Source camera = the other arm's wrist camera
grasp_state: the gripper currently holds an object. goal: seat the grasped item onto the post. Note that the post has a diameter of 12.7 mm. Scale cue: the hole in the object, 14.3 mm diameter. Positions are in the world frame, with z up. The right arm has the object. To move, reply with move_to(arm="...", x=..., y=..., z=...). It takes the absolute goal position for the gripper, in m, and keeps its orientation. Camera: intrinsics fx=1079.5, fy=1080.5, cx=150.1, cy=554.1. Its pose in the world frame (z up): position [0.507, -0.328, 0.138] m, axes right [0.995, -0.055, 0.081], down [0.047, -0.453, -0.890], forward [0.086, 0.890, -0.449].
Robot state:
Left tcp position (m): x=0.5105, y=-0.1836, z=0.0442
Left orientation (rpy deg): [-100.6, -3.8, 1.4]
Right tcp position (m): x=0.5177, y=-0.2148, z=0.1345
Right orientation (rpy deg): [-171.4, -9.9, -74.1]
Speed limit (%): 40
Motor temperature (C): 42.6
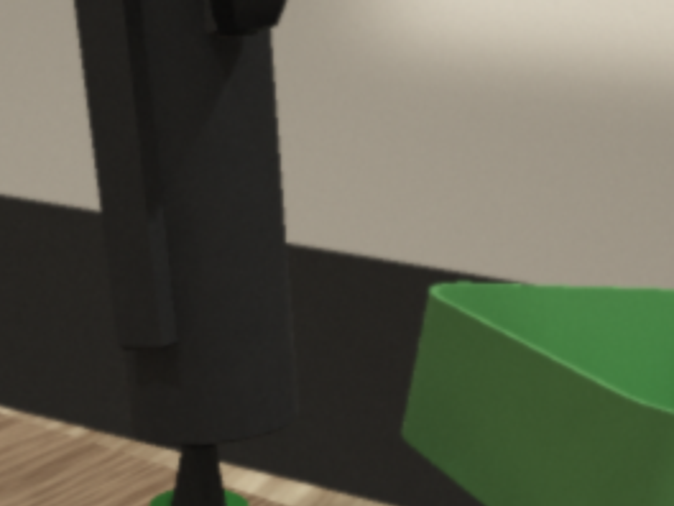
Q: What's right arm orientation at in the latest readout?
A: [-171.4, -9.9, -74.1]
